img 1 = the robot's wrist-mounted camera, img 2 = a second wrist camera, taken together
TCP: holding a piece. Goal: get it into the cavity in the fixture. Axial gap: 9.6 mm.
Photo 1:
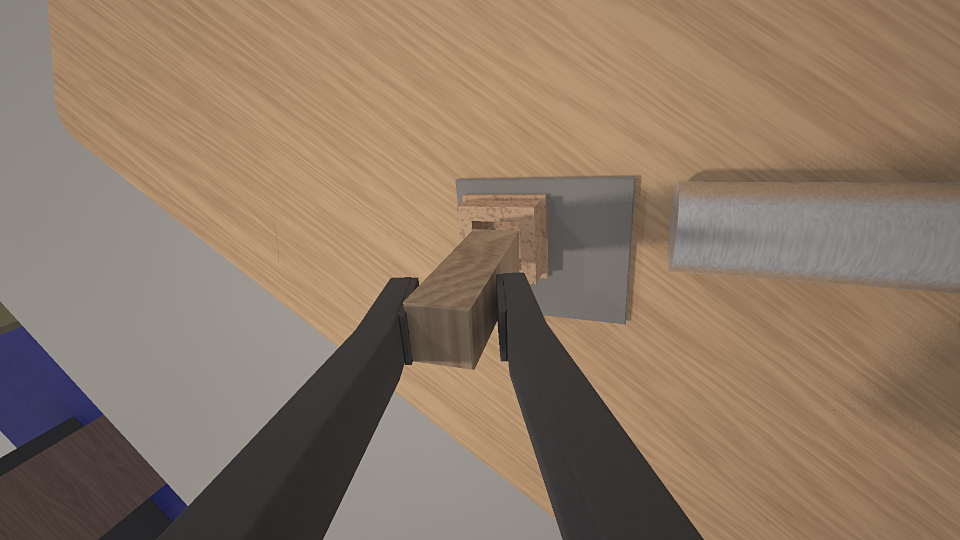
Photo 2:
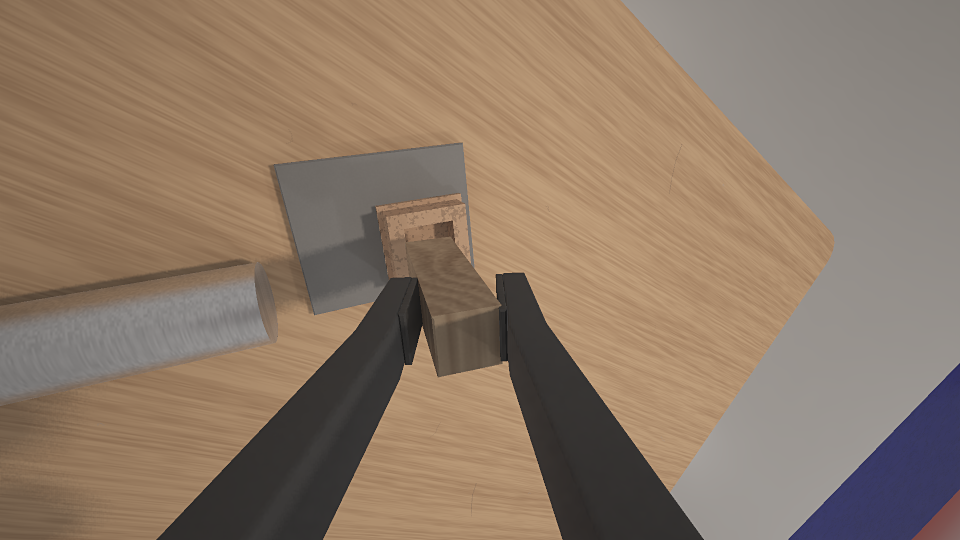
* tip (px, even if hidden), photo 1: (496,251)
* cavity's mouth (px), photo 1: (496,245)
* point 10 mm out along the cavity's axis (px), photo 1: (488,254)
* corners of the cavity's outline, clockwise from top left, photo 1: (471,221), (519,222), (521,269), (475,266)
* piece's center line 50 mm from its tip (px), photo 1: (452,316)
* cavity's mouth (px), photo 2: (432,248)
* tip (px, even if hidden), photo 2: (429,260)
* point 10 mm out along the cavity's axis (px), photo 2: (438,255)
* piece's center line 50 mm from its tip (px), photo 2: (459,322)
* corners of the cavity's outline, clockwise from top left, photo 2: (403,229), (452,220), (457,266), (411,276)
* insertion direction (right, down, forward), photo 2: [-0.36, -0.33, 0.87]
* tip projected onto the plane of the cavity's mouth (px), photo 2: (423,253)
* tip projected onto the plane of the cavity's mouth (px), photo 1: (504,242)

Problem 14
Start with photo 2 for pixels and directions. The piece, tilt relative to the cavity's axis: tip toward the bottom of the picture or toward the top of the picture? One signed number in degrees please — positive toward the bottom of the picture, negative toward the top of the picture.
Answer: -1

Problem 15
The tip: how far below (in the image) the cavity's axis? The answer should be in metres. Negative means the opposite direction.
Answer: +0.002

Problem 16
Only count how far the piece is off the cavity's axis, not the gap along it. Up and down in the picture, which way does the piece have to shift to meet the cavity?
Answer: Up

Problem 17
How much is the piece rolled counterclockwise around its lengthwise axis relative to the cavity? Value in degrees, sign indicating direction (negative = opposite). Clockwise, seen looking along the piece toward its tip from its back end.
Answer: -2

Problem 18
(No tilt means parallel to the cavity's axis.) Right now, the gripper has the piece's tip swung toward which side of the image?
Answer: Right

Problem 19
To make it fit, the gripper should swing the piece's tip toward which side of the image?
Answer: Left
